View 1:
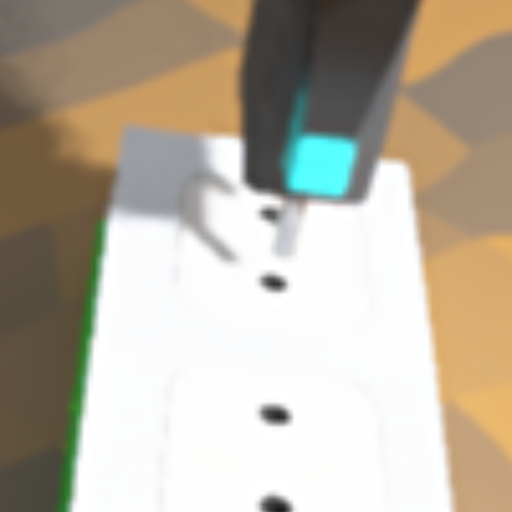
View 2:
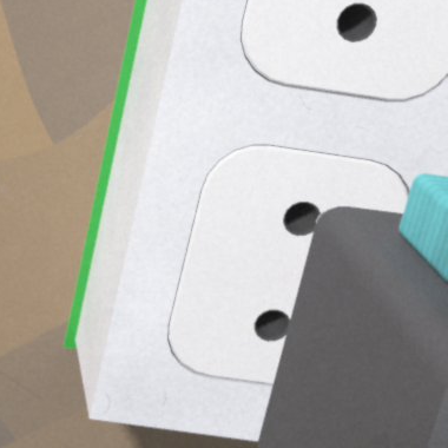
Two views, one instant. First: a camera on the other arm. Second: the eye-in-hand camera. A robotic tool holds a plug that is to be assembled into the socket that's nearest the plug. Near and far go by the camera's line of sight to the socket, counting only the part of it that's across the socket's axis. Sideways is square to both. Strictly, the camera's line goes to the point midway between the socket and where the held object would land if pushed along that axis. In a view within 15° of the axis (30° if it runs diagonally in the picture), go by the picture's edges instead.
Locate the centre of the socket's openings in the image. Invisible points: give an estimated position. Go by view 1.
(273, 248)
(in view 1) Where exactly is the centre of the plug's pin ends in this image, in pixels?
(280, 220)
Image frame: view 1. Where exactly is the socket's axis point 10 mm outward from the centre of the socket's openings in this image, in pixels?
(283, 201)
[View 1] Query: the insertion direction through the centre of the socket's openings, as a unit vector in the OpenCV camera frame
[-0.15, 0.81, 0.56]
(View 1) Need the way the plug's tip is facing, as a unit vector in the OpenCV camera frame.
[-0.15, 0.81, 0.56]
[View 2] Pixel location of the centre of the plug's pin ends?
(313, 279)
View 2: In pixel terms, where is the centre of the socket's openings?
(286, 273)
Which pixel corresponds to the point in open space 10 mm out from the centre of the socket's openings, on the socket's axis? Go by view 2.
(307, 305)
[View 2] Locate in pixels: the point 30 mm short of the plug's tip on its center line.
(397, 400)
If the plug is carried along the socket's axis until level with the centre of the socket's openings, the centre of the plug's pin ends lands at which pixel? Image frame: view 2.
(295, 252)
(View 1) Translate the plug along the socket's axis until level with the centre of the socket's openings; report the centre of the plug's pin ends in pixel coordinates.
(271, 261)
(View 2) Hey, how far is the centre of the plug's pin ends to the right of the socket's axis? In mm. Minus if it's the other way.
3
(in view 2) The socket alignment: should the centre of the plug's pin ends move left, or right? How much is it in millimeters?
left, 3 mm
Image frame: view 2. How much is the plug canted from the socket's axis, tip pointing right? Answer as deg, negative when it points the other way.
-0.1
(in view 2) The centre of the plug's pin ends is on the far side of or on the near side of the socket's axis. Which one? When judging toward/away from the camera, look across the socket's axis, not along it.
near side
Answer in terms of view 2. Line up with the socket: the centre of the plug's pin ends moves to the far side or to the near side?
far side
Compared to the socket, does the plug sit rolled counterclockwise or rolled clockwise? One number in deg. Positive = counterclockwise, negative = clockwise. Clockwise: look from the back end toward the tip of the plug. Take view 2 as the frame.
1.0
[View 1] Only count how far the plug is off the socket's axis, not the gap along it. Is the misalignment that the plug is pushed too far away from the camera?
No
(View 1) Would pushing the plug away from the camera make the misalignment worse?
No
